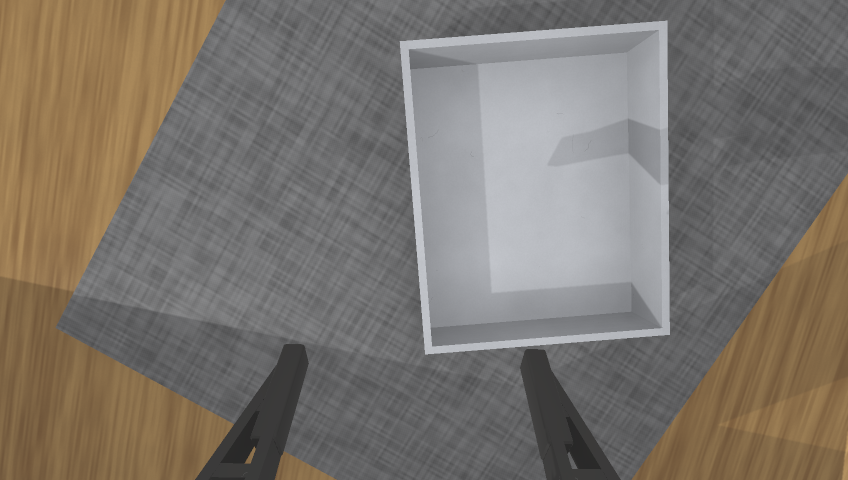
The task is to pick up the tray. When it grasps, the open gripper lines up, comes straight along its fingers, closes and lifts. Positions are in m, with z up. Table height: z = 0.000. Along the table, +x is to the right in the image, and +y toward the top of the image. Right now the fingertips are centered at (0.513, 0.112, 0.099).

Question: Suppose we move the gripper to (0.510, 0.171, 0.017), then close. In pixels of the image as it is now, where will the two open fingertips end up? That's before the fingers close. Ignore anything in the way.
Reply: (342, 189) and (481, 192)

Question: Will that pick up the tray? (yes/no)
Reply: yes

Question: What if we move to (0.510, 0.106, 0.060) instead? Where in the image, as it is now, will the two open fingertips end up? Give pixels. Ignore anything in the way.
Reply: (326, 332) and (493, 335)

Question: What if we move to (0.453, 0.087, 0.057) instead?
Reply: (205, 370) and (368, 374)
